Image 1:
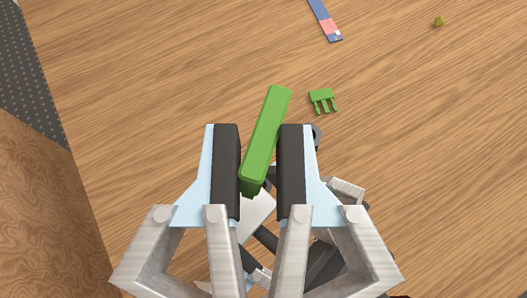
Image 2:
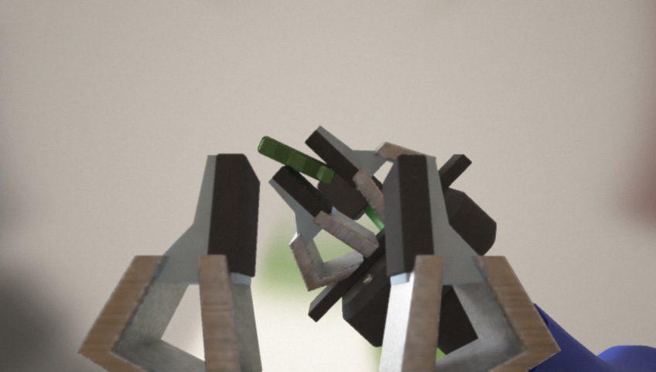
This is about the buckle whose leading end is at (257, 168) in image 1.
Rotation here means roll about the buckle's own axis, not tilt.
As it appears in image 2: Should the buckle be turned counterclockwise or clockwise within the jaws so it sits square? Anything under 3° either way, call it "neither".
clockwise

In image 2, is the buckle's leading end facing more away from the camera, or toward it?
toward
